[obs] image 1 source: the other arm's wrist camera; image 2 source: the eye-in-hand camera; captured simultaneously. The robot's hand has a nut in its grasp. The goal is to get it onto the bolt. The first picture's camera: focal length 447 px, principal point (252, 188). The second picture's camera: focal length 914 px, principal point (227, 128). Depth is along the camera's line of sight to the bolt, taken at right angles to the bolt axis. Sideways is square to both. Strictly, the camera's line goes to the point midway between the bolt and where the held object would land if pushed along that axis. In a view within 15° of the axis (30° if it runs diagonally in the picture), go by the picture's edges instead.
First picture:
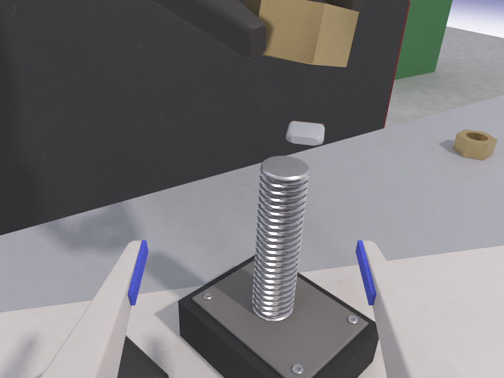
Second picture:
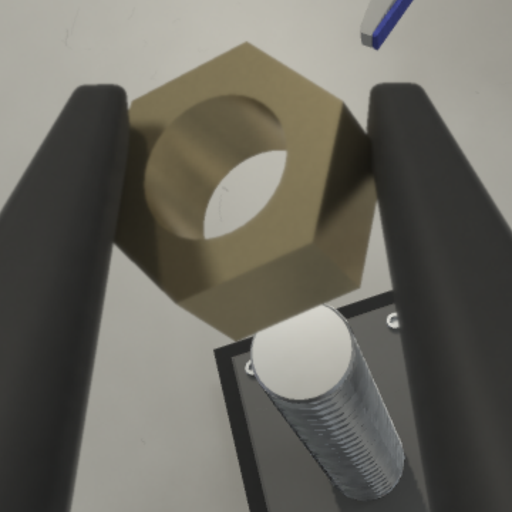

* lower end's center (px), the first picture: (291, 56)
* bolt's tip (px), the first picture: (285, 166)
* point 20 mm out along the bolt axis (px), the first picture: (289, 117)
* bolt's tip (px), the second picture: (301, 349)
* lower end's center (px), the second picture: (267, 214)
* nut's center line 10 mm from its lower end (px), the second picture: (236, 186)
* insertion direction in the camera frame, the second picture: [0.27, 0.55, 0.79]
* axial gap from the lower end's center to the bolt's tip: 43 mm
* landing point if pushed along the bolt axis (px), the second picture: (323, 329)
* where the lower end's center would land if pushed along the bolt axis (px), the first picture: (281, 171)
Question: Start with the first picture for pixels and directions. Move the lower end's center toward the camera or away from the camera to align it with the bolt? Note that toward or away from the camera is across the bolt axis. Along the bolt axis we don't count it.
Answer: away
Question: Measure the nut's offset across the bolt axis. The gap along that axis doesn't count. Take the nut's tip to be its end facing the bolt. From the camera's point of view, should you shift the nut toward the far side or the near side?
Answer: The far side
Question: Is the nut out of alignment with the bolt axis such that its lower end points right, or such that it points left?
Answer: left
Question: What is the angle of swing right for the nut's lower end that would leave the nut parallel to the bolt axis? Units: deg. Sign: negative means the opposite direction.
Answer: 6
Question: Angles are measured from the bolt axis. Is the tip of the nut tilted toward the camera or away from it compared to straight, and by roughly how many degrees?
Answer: Toward the camera, 10°
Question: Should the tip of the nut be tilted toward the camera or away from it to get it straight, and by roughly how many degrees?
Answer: Away from the camera, 10°
